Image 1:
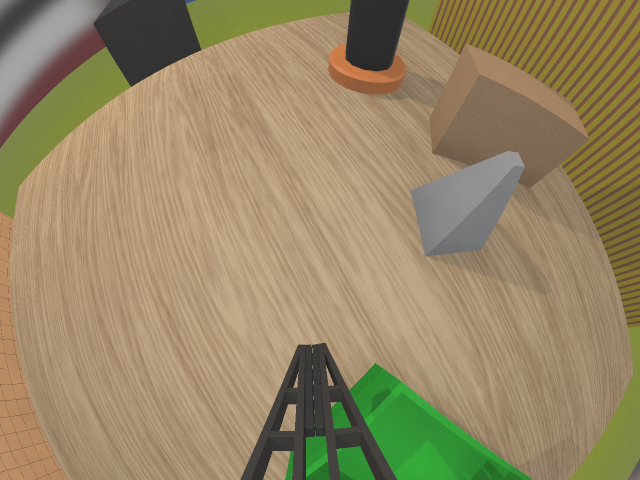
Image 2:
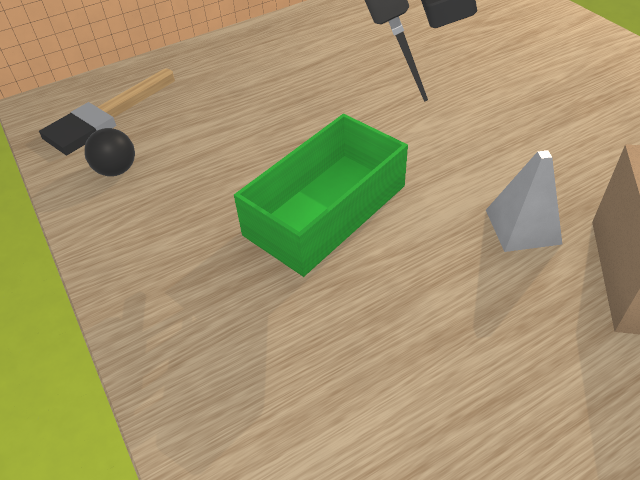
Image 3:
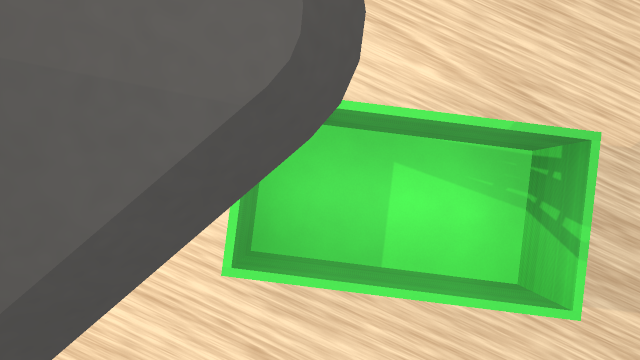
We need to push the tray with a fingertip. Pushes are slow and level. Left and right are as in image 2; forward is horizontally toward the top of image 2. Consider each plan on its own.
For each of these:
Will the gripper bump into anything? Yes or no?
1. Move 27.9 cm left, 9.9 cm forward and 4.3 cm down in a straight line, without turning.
No
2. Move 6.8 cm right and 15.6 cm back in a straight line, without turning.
No
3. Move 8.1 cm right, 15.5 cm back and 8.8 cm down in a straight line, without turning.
Yes
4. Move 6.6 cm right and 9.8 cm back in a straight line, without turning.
No
